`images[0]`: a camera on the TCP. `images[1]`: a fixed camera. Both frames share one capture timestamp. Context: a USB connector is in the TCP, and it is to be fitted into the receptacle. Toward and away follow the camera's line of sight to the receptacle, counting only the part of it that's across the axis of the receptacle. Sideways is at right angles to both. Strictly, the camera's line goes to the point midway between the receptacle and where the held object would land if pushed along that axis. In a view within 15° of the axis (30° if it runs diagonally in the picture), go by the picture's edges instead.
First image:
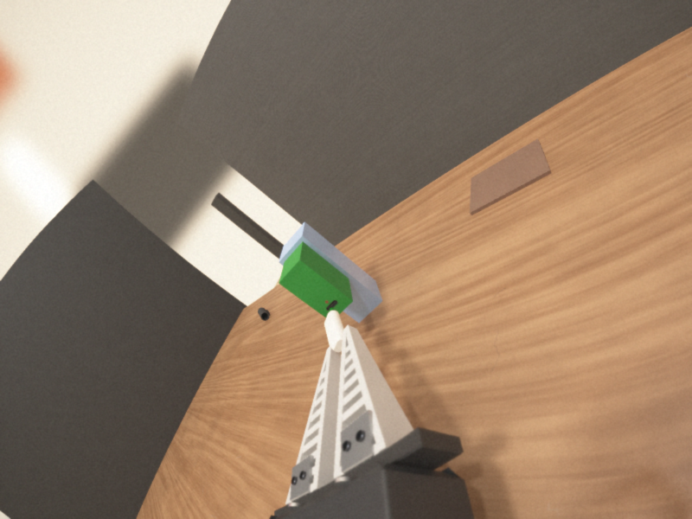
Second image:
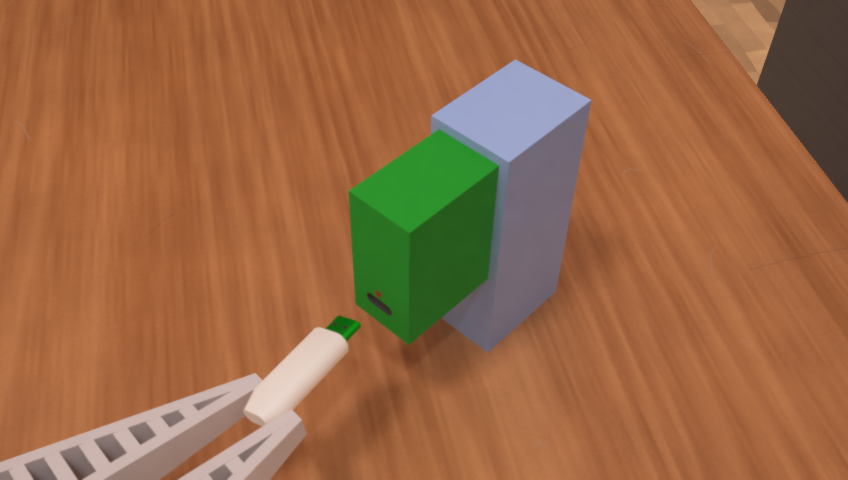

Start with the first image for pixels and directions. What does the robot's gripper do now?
Swing the USB connector's rear end 6° left and 5° to the far side, pivoting on its tip. Roll it 20° clockwise, as seen from its rear end. Move the USB connector 2 mm right and 1 mm to the far side. Then slide it straight in.

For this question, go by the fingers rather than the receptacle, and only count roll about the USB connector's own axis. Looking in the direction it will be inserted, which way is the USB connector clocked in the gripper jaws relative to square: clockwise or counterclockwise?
Counterclockwise
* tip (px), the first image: (329, 313)
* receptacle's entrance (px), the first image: (331, 305)
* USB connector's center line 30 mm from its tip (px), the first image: (337, 339)
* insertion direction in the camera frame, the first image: [-0.09, -0.41, 0.91]
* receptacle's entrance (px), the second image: (379, 303)
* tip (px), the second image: (349, 320)
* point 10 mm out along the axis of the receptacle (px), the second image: (352, 325)
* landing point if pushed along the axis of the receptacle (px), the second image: (377, 299)
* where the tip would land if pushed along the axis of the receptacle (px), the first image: (329, 304)

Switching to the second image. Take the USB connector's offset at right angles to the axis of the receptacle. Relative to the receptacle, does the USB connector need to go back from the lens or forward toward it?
Back from the lens, 1 mm.
